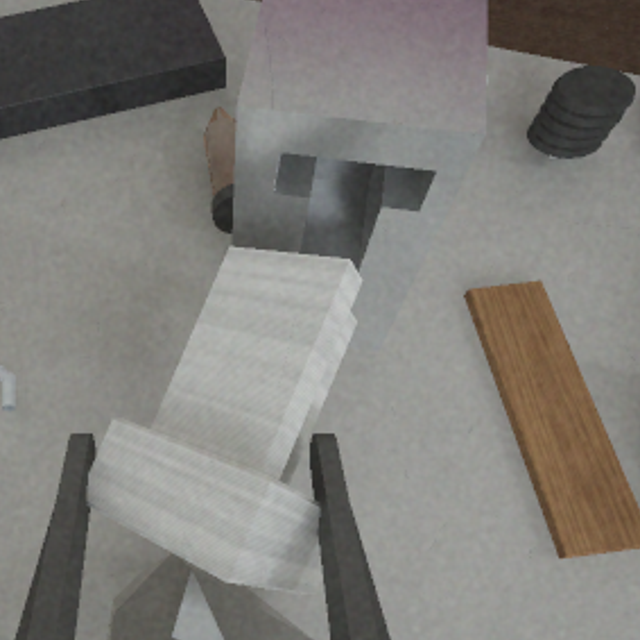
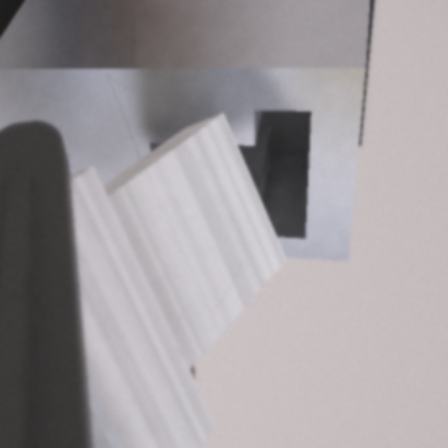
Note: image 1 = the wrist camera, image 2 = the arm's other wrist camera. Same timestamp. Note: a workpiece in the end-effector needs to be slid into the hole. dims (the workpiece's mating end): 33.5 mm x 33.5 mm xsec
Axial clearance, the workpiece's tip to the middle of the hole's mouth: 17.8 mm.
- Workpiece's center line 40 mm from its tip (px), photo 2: (90, 292)
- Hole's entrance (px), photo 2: (228, 176)
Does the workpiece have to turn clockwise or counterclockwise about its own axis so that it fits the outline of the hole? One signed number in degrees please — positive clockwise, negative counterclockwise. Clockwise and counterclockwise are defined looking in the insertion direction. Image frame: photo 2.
+28
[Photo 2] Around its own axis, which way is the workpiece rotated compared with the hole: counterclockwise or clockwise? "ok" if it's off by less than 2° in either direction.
Counterclockwise
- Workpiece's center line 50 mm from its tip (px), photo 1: (236, 466)
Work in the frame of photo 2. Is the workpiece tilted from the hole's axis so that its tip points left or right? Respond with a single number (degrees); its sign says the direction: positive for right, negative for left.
+20
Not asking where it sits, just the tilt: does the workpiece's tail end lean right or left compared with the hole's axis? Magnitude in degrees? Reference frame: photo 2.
Left, 20°
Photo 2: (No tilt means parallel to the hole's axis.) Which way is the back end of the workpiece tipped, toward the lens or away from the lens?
Toward the lens
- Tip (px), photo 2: (190, 207)
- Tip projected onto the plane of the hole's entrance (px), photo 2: (203, 159)
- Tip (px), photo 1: (311, 288)
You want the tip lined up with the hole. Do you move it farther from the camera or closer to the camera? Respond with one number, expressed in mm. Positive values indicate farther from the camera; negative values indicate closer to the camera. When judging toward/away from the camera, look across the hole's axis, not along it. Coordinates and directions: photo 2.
+3
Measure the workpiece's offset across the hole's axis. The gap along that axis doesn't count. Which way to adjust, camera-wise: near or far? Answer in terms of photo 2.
Far.
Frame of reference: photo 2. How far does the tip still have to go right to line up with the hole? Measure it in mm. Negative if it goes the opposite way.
+7
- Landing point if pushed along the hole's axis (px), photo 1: (319, 234)
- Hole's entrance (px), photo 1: (340, 221)
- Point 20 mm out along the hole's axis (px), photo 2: (215, 231)
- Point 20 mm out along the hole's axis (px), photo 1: (332, 283)
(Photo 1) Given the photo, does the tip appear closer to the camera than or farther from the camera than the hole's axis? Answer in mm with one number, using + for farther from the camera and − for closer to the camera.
+5
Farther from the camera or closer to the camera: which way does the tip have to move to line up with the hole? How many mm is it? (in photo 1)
Closer, 5 mm
